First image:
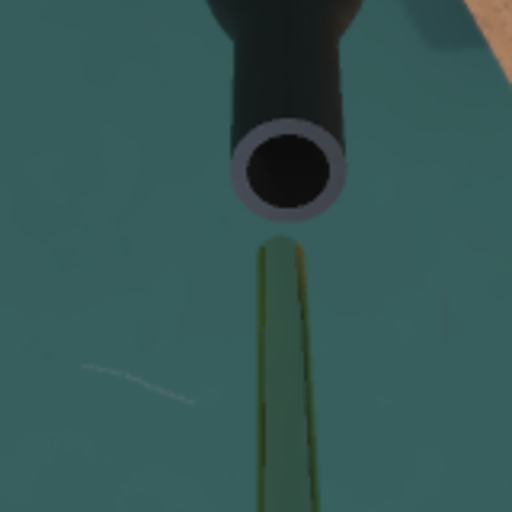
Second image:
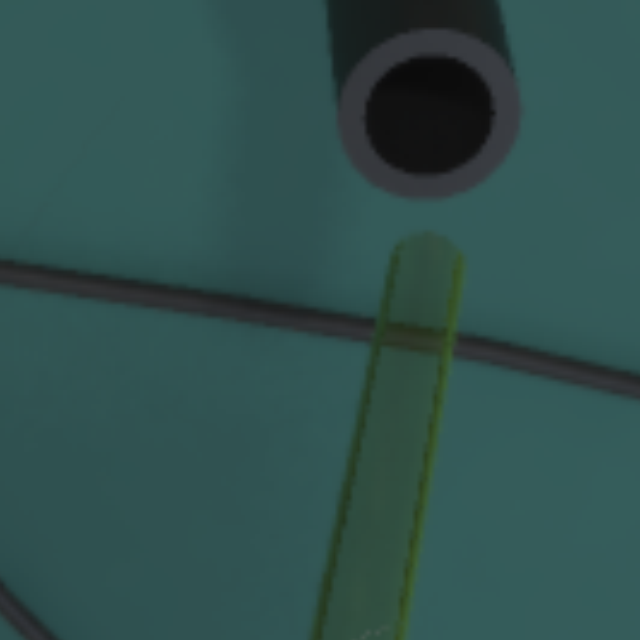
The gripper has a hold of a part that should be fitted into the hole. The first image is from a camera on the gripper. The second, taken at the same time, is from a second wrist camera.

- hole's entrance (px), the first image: [288, 171]
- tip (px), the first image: [280, 258]
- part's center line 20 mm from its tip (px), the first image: [283, 346]
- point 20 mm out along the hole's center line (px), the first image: [289, 271]
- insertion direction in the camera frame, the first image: [0.00, -0.61, 0.80]
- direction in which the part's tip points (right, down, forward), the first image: [-0.01, -0.48, 0.88]
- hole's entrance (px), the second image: [429, 116]
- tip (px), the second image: [427, 267]
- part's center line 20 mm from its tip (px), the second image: [397, 428]
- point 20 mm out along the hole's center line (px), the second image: [451, 256]
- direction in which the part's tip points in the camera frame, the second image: [0.15, -0.58, 0.80]
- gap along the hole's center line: 20 mm
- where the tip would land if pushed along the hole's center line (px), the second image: [406, 126]
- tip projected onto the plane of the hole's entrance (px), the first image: [279, 159]
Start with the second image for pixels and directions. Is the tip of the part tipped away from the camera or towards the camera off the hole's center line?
away
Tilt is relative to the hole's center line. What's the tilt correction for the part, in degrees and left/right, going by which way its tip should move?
8° left
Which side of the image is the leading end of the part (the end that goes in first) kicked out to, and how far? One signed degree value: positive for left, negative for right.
-8°
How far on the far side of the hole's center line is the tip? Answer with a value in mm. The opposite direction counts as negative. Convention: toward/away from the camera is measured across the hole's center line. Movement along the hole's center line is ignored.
0
